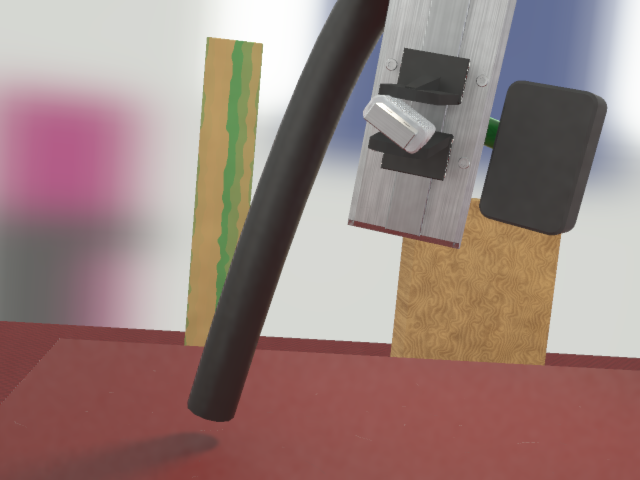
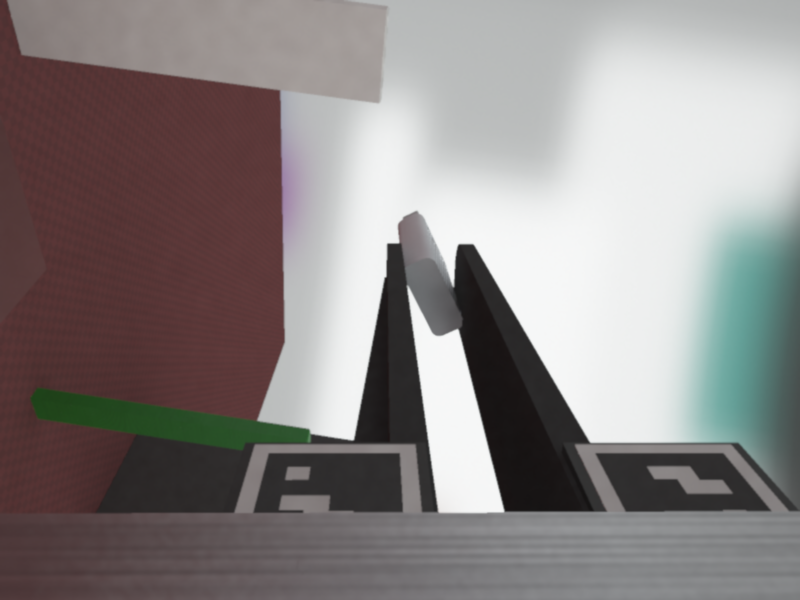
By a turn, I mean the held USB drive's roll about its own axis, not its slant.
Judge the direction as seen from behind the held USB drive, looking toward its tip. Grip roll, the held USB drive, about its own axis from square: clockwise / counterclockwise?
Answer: counterclockwise
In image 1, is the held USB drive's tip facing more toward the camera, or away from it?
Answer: toward
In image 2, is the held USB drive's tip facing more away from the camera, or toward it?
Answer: away
